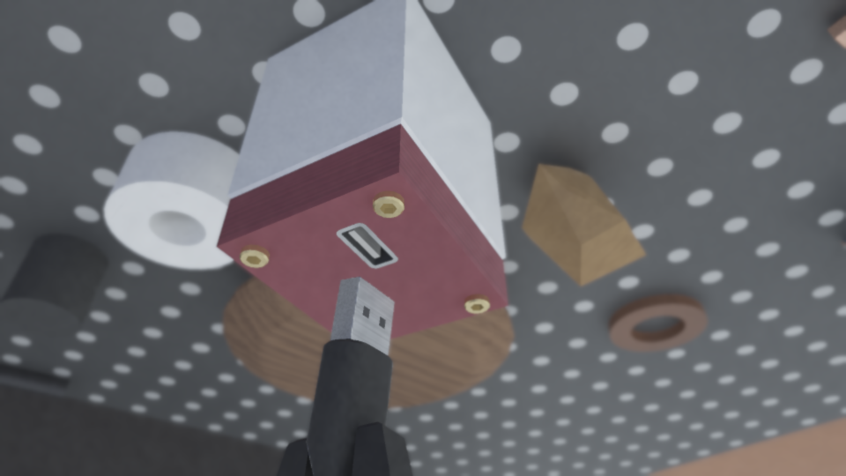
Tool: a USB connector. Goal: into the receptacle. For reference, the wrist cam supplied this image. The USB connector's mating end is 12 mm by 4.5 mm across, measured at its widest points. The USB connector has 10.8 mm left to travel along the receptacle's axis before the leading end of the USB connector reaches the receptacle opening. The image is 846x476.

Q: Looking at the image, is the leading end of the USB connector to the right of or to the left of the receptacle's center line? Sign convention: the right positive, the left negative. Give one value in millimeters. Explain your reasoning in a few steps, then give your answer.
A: Tip at (368, 290), receptacle at (368, 246)
Gap along the axis ≈ 10.8 mm
Pushed straight in, it lands at (371, 245)
Its miss has a component of 3.6 px to the right
Scale that way ≈ 4.99 px/mm
Offset = 3.6 / 4.99 = 0.7 mm
Answer: 0.7

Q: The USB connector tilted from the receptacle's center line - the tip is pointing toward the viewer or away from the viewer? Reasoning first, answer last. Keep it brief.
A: If it were straight, the USB connector would be seen about 56° from end-on
It's seen about 67° from end-on
Its tail end leans 67 - 56 = 11° away from the viewer, so its tip points toward the viewer
Answer: toward

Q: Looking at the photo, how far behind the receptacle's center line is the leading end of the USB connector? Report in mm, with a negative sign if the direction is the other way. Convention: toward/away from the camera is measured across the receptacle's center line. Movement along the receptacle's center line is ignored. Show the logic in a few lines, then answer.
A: Tip at (368, 290), receptacle at (368, 246)
Gap along the axis ≈ 10.8 mm
Pushed straight in, it lands at (371, 245)
Its miss has a component of 1.3 px toward the viewer
Scale that way ≈ 3.07 px/mm
Offset = 1.3 / 3.07 = 0.4 mm
Answer: -0.4

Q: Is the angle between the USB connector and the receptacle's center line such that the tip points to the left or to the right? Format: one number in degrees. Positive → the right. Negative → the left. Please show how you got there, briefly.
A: Tip at (368, 290)
30 mm back along its center line: (343, 459)
If it were straight, that would be at (356, 451)
The difference has a component of 12.3 px to the left
At about 6.32 px/mm, that's 12.3 / 6.32 = 1.9 mm
Its tail end leans asin(1.9 / 30) = 4° that way, so its tip points to the right
Answer: 4

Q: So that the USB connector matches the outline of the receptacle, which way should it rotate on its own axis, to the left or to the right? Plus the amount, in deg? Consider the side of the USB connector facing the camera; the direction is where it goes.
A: 0 degrees
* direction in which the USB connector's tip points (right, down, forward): [0.09, -0.86, 0.50]
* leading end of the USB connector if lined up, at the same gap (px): (364, 291)
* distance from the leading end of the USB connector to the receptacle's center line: 0.8 mm
